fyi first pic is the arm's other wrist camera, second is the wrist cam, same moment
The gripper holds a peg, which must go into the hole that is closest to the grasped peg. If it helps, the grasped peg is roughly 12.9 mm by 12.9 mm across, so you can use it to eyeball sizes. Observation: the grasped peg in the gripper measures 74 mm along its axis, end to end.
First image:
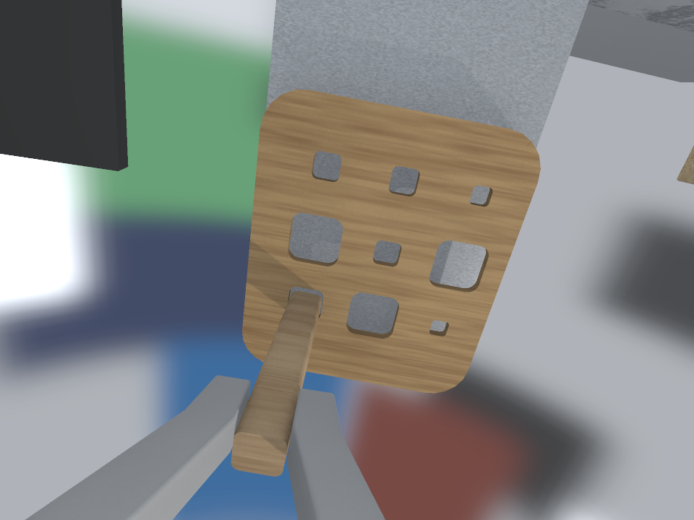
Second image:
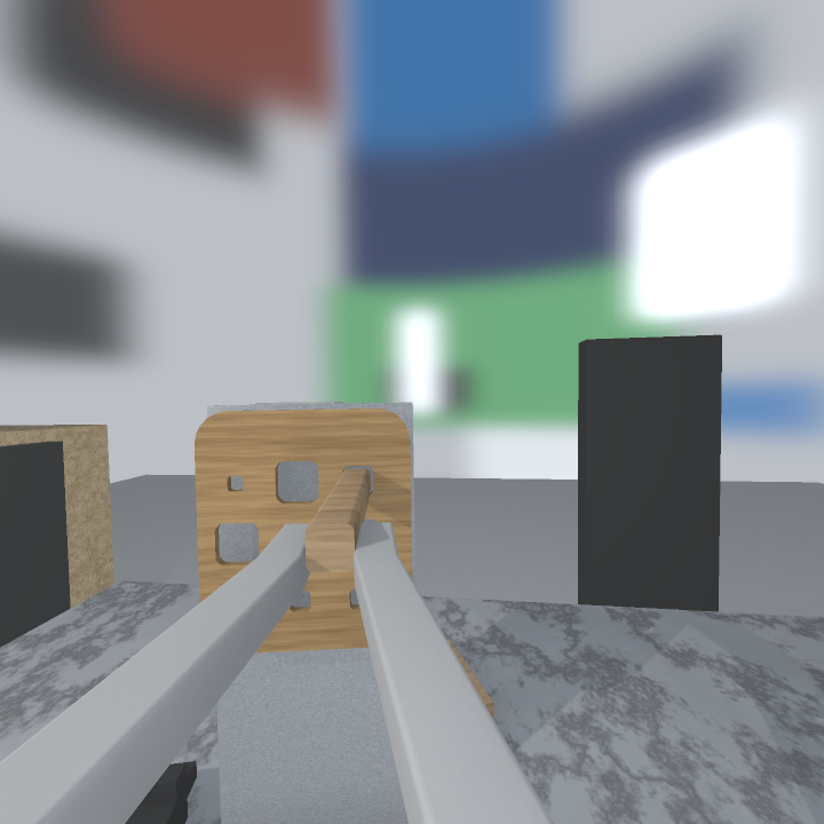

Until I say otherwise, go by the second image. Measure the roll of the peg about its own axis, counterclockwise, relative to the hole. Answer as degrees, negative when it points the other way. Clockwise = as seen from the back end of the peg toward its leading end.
0
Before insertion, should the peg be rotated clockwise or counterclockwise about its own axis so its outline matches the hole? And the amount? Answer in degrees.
0 degrees
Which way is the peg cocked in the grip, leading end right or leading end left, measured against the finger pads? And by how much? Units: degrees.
Left, 2 degrees
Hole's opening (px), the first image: (305, 303)
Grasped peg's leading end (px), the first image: (305, 306)
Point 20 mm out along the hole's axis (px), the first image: (297, 329)
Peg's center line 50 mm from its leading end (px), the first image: (279, 386)
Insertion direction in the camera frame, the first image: [0.05, -0.37, 0.93]
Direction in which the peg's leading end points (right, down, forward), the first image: [0.05, -0.37, 0.93]
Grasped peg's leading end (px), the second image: (357, 481)
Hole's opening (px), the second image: (358, 480)
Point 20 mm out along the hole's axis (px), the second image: (353, 491)
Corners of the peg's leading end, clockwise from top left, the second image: (343, 468), (370, 468), (370, 494), (343, 495)
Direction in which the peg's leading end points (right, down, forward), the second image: [-0.05, -0.03, 1.00]
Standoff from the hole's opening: 2.0 mm
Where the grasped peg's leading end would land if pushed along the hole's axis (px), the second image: (357, 481)
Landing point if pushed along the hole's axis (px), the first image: (305, 303)
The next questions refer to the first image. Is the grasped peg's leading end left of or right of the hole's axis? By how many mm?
Right, 0.3 mm
